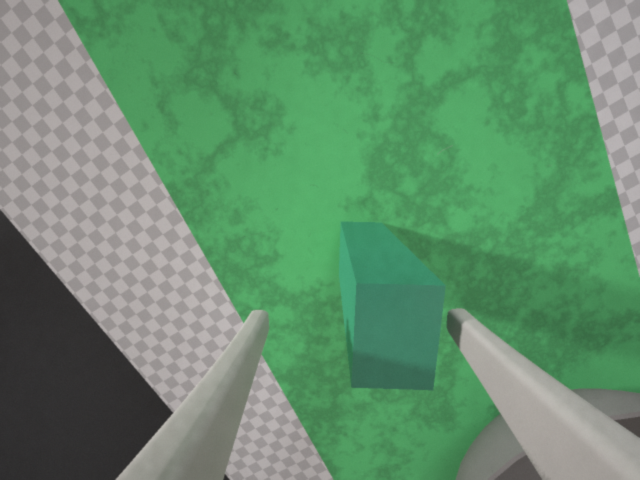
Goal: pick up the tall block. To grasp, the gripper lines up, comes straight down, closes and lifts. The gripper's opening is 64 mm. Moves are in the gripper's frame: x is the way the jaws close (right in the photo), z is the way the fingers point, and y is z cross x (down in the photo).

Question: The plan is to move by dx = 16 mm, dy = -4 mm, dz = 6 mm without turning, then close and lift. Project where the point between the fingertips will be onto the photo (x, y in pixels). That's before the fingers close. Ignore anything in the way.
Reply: (398, 303)

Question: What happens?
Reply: It's held firmly, and lifts cleanly.
